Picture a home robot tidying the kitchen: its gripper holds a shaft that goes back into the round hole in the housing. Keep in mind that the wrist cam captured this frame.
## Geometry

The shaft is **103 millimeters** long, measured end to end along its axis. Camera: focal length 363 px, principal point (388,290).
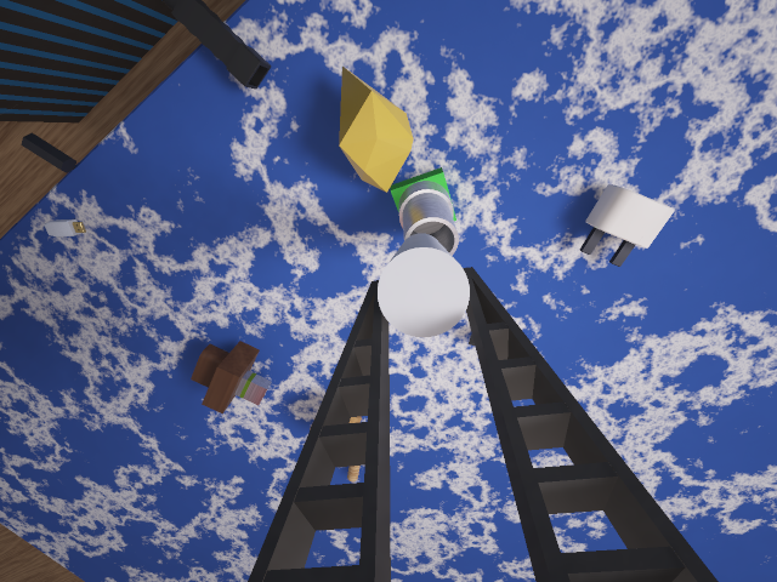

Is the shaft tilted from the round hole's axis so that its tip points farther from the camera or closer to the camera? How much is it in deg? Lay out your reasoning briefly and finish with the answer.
Tip at (421,255)
50 mm back along its center line: (421,267)
If it were straight, that would be at (429,318)
The difference has a component of 44.0 px closer to the camera
At about 1.95 px/mm, that's 44.0 / 1.95 = 22.6 mm
Its back end leans asin(22.6 / 50) = 27° that way, so its tip points farther from the camera
Answer: 27° farther
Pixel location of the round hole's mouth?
(431,242)
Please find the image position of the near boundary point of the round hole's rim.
(428,221)
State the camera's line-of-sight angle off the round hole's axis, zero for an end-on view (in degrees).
30
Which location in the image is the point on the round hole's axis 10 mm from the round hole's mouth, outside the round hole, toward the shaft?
(433,251)
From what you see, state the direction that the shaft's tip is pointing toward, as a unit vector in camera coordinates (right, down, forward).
[0.08, -0.19, 0.98]
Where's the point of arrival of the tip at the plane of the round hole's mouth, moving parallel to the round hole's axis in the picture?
(419,244)
